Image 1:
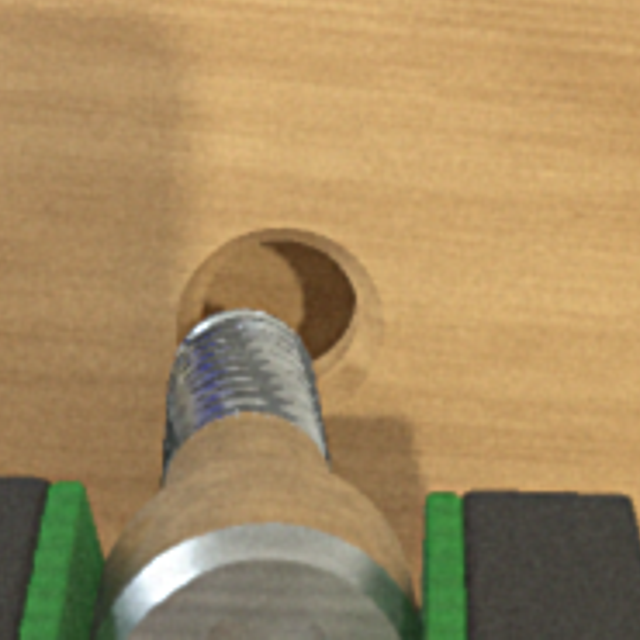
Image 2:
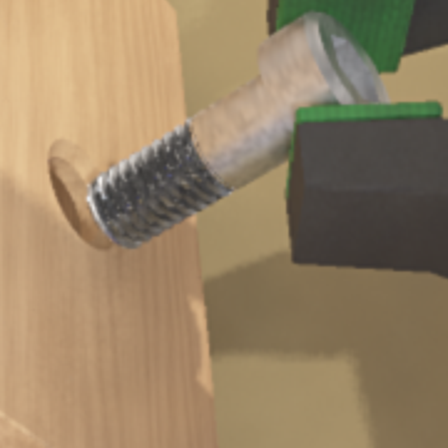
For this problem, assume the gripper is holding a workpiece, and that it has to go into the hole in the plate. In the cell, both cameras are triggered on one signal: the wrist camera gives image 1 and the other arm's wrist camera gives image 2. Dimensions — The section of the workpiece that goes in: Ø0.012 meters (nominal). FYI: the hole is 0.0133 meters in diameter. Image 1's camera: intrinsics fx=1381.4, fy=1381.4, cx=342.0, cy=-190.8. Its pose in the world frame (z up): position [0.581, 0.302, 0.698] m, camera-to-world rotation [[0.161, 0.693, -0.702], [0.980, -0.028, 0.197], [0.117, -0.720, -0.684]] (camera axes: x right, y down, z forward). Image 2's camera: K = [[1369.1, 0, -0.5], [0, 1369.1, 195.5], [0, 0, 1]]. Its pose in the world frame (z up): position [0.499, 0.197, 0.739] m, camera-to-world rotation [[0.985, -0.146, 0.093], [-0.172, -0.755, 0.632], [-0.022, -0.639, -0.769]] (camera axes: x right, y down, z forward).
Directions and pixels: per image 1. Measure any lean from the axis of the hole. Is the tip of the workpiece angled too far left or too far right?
Too far left

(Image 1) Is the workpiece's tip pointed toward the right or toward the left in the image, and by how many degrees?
Toward the left, 3°

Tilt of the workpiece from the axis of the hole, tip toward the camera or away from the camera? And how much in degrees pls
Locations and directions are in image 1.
away, 6°

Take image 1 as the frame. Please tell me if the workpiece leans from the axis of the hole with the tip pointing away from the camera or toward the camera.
away

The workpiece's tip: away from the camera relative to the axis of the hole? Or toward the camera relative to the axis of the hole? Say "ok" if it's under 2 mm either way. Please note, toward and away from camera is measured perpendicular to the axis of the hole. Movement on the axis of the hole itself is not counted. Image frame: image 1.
away

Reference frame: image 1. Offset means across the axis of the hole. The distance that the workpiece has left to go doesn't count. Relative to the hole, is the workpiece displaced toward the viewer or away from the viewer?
Away from the viewer
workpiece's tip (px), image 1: x=241, y=378
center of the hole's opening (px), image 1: x=280, y=326
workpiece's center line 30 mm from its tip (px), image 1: x=253, y=594
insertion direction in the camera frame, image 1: [-0.05, -0.13, 0.99]
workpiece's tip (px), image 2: x=111, y=214
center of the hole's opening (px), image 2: x=83, y=194
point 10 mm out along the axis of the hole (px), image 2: x=142, y=166
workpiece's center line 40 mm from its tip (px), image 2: x=352, y=71
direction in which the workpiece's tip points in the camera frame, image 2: [-0.72, 0.46, 0.52]
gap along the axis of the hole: 2.5 mm
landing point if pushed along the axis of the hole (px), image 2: x=97, y=221
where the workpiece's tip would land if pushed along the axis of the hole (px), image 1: x=241, y=362

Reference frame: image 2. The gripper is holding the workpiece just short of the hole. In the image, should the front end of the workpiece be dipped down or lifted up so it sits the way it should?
up

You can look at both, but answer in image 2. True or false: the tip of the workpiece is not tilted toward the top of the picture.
True
